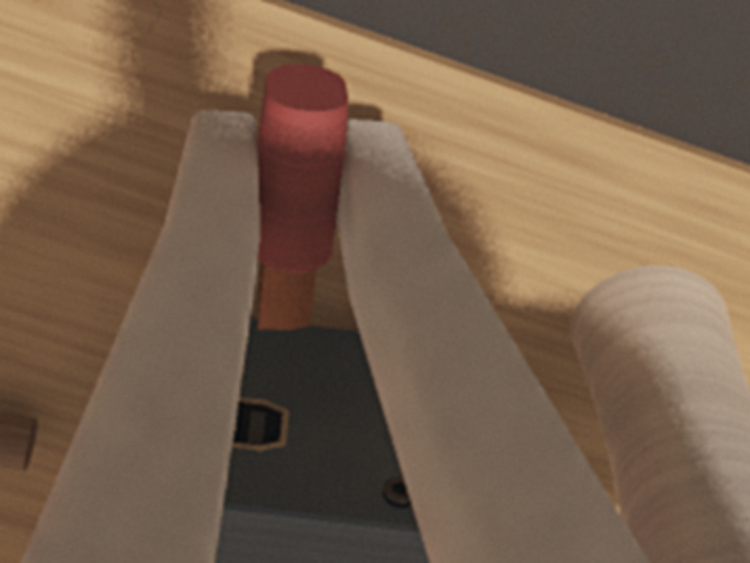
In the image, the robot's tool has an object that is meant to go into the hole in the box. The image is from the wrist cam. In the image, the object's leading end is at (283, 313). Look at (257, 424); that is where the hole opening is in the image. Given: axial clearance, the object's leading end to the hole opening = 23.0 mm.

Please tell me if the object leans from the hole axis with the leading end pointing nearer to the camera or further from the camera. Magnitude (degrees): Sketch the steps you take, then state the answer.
Leading end at (283, 313)
30 mm back along its center line: (302, 128)
If it were straight, that would be at (303, 137)
The difference has a component of 9.6 px further from the camera
At about 4.14 px/mm, that's 9.6 / 4.14 = 2.3 mm
Its rear end leans asin(2.3 / 30) = 4° that way, so its leading end points nearer to the camera
Answer: 4 degrees nearer
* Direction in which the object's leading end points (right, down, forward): [-0.08, 0.90, 0.43]
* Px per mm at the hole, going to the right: 6.5
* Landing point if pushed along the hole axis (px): (270, 426)
